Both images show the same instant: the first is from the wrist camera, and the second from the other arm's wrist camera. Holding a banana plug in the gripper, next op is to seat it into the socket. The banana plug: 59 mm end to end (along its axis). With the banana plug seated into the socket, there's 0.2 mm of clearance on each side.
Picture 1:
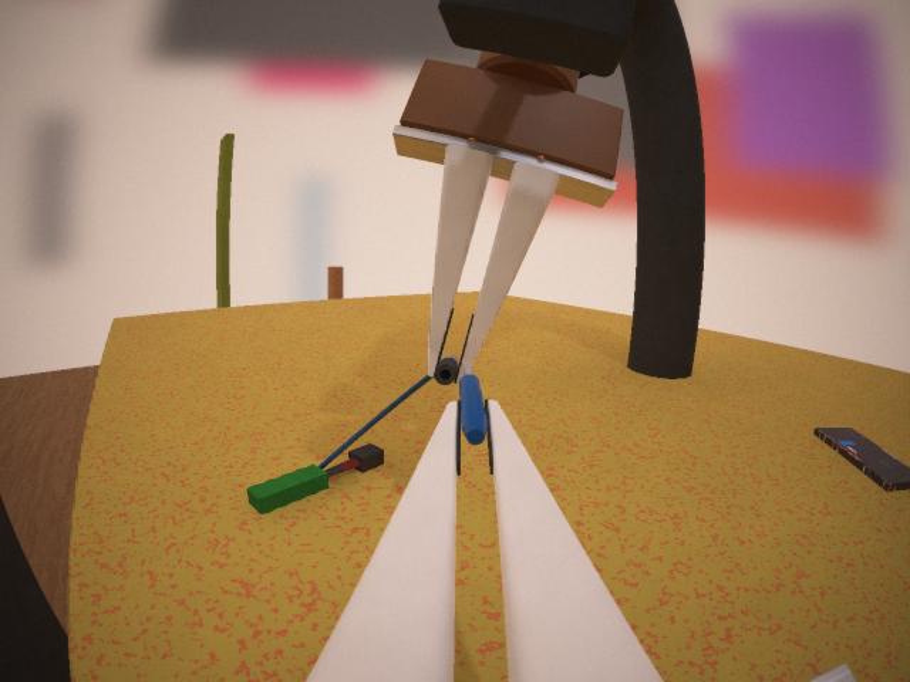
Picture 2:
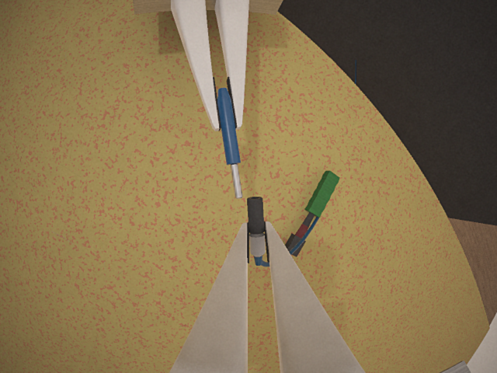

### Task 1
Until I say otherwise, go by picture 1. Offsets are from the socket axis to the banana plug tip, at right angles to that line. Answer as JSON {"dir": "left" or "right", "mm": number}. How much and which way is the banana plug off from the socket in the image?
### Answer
{"dir": "right", "mm": 9}

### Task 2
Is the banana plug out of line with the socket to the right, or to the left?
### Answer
right

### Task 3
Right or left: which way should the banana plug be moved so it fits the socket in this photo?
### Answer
left

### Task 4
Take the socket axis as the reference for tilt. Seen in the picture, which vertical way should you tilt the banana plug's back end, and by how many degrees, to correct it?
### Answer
Up, 9°

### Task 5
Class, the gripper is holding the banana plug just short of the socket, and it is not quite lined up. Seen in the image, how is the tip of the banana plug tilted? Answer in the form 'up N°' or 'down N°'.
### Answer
up 9°

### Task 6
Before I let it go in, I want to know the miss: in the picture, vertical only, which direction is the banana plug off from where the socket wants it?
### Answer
Up

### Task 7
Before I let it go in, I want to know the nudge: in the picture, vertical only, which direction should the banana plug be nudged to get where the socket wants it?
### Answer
Down

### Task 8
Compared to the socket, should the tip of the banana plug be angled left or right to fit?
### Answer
Right.

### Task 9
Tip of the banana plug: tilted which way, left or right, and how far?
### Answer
3° to the left
